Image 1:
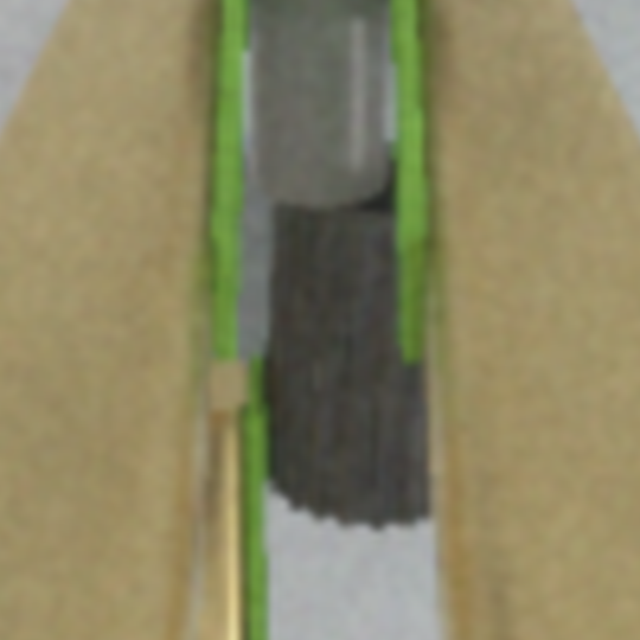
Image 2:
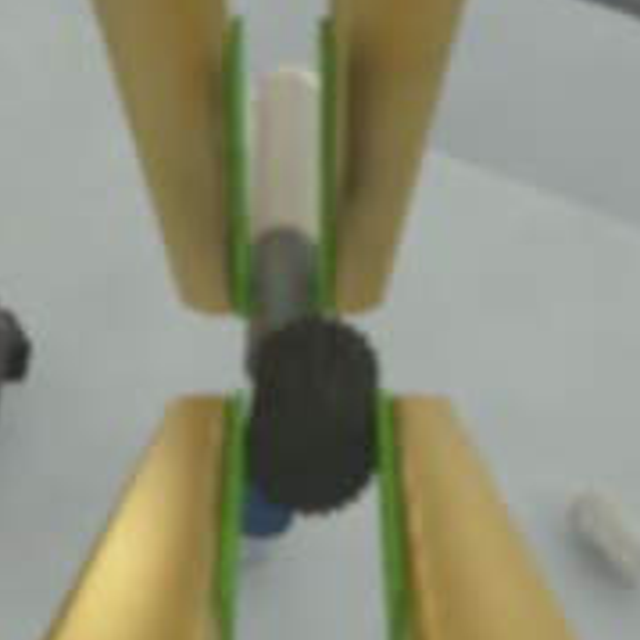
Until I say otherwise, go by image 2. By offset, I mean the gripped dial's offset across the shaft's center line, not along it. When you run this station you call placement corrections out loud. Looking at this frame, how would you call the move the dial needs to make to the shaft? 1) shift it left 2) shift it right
1

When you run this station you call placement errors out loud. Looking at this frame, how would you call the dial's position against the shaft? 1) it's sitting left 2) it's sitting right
2

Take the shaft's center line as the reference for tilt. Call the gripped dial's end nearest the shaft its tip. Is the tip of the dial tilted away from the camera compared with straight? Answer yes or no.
yes

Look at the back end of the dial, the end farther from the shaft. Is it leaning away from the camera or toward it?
Toward it

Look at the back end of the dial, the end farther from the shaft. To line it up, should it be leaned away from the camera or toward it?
Away

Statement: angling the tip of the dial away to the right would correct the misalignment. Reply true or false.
false

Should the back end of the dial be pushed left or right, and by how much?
Right, 3°

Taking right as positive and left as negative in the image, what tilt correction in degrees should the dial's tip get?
-3°
